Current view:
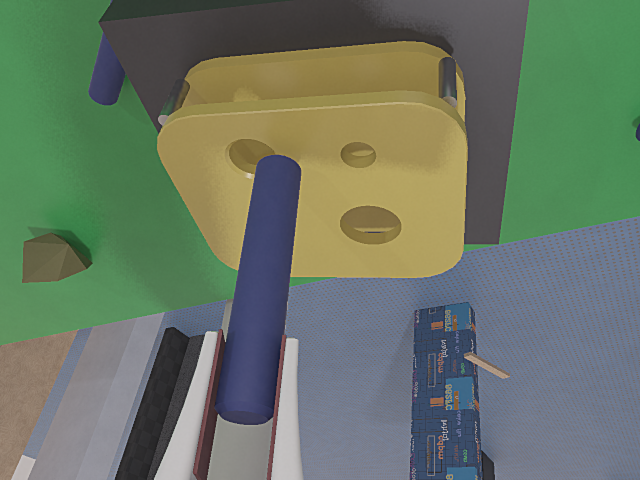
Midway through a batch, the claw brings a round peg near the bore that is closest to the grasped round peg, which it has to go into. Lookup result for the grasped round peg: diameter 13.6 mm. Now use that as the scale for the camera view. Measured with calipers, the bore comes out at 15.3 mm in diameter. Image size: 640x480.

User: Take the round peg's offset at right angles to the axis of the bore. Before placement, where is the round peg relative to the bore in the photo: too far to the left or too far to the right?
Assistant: It's too far to the right.

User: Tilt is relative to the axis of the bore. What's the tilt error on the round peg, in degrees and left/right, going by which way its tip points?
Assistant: 4.5° left

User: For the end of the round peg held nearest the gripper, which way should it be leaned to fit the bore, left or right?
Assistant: left

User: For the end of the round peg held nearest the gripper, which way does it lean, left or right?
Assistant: right

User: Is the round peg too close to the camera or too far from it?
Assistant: Too close

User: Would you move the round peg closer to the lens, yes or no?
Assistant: No
